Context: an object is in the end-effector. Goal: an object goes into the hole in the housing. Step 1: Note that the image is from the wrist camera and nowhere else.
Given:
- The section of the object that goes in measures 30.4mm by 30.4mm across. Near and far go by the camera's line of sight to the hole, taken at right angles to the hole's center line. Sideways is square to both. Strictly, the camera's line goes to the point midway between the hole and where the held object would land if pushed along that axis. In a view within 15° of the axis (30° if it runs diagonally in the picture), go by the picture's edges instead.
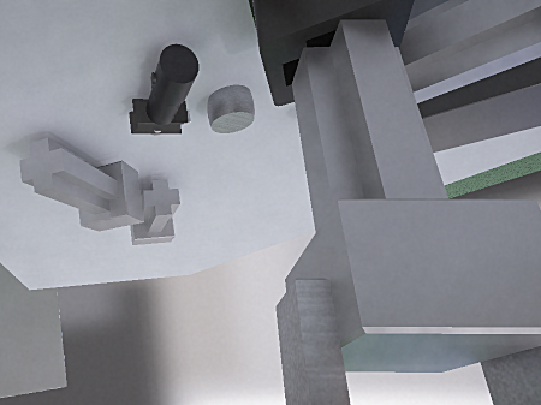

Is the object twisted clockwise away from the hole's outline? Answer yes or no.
Yes
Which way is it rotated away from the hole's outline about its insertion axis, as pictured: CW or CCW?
CW
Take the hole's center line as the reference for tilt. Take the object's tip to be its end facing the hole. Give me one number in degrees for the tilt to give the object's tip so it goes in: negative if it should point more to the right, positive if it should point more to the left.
-3.0°
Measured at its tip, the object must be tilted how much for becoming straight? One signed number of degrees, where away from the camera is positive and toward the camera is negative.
-20.8°
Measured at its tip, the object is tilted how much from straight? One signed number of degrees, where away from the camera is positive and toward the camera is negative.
+20.8°
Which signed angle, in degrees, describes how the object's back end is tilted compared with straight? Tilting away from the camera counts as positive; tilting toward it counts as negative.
-20.8°
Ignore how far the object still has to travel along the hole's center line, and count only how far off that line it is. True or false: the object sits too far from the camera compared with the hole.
False
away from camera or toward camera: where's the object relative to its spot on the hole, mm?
toward camera, 5 mm
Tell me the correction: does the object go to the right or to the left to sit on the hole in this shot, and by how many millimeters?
To the left, 3 millimeters
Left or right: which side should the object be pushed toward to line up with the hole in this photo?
left
